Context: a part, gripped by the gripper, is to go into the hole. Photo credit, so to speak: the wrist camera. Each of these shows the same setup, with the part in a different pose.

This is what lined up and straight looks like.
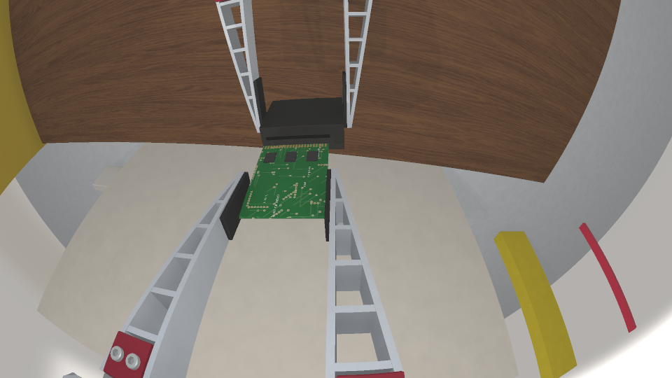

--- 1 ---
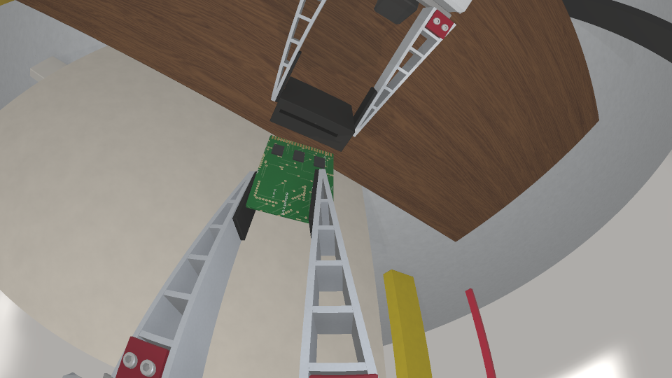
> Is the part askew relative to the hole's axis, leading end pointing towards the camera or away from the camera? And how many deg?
0 degrees
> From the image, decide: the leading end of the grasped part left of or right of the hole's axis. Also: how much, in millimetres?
2 mm left
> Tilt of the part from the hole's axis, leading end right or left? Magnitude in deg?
0 degrees
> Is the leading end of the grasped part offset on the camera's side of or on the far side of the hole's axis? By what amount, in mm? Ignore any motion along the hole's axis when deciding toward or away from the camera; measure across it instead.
7 mm to the far side
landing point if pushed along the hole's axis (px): (304, 130)
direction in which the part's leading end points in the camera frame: [0.00, -0.70, 0.71]

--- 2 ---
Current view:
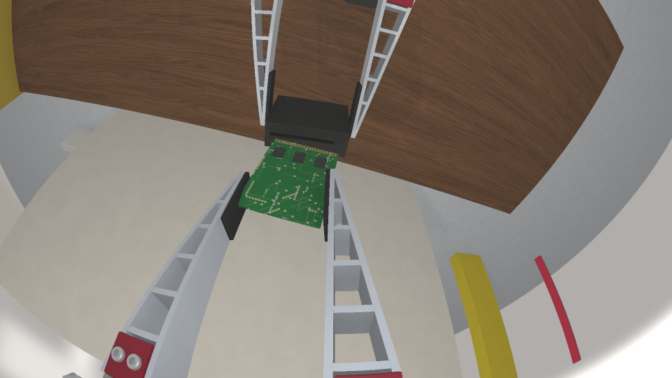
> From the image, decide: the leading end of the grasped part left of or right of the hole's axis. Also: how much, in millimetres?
4 mm right
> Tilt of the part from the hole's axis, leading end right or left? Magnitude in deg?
9 degrees right
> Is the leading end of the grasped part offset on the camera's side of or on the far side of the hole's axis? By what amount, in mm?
0 mm
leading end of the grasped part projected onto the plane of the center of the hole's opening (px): (307, 138)
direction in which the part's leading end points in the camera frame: [0.15, -0.67, 0.73]

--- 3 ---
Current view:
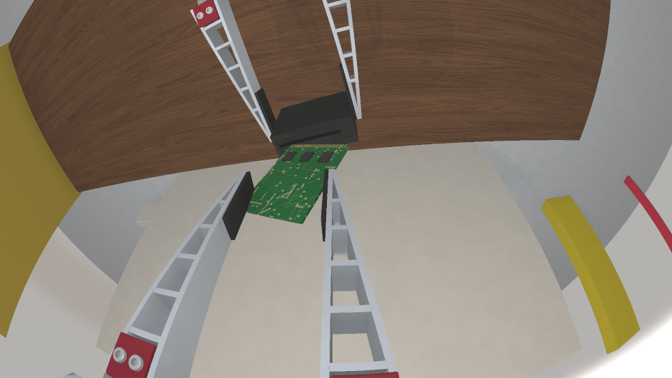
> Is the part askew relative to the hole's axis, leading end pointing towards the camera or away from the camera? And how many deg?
7 degrees towards
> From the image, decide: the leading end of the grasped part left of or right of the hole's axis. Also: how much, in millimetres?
7 mm right
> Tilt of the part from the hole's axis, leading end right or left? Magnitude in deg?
22 degrees right
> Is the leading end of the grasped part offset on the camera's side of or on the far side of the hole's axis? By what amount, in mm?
4 mm to the camera's side
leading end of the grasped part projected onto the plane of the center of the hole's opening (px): (319, 135)
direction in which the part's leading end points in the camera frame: [0.39, -0.68, 0.62]

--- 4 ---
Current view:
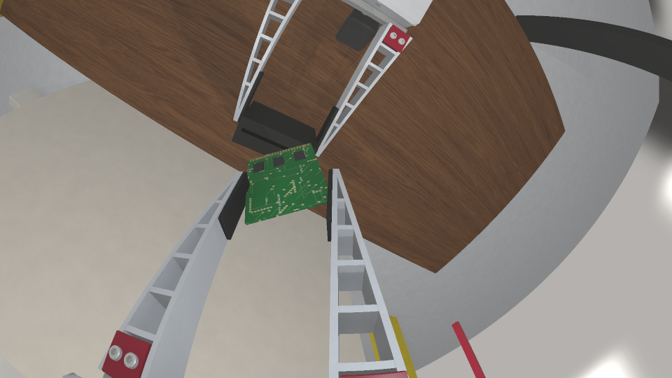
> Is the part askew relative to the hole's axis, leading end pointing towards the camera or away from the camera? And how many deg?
2 degrees towards
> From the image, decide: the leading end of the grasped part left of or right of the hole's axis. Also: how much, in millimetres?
8 mm right
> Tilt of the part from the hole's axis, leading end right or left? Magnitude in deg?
8 degrees left
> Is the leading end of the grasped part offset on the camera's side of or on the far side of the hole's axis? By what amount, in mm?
3 mm to the far side
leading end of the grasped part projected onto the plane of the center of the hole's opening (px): (280, 147)
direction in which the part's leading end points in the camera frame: [-0.25, -0.59, 0.77]

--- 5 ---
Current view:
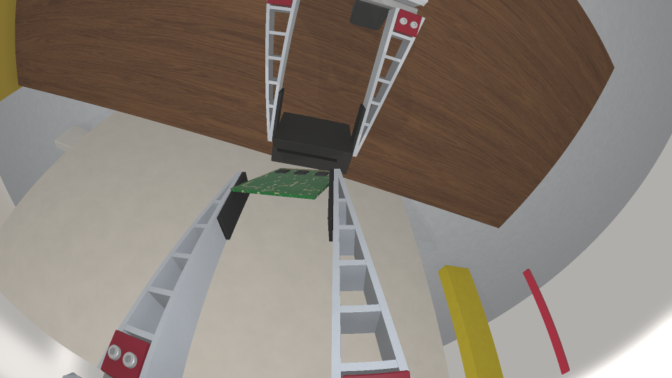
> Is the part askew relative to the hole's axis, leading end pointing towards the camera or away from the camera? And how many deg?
25 degrees away
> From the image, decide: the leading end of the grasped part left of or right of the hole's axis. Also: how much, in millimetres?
4 mm right
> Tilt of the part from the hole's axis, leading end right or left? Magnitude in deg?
17 degrees right
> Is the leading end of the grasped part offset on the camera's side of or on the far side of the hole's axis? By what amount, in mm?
1 mm to the far side
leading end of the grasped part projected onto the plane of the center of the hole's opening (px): (311, 157)
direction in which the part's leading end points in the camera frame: [0.21, -0.24, 0.95]

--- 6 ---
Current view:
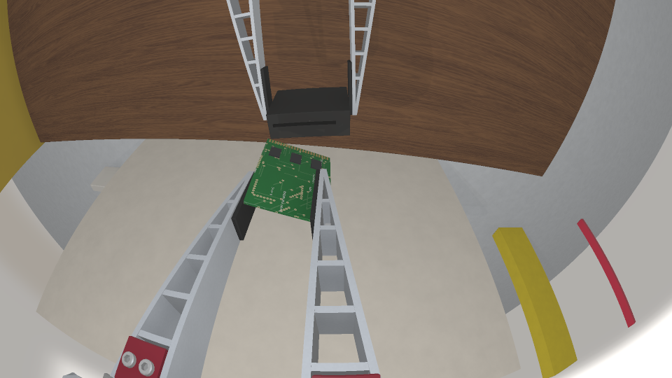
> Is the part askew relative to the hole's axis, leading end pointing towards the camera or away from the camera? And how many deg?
5 degrees away
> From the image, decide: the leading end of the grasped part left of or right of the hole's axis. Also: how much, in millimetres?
0 mm
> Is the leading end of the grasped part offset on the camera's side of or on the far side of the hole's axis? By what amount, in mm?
10 mm to the far side
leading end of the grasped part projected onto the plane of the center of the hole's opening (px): (301, 134)
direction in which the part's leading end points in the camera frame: [-0.03, -0.64, 0.77]

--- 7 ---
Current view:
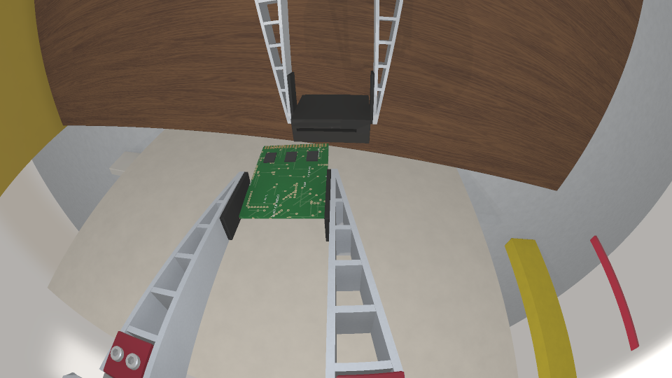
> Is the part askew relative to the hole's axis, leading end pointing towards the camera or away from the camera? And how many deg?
2 degrees away
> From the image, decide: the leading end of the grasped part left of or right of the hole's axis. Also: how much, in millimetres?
19 mm left
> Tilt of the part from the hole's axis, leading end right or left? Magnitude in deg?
4 degrees left
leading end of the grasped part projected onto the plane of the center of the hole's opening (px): (302, 125)
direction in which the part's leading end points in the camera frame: [0.00, -0.70, 0.71]
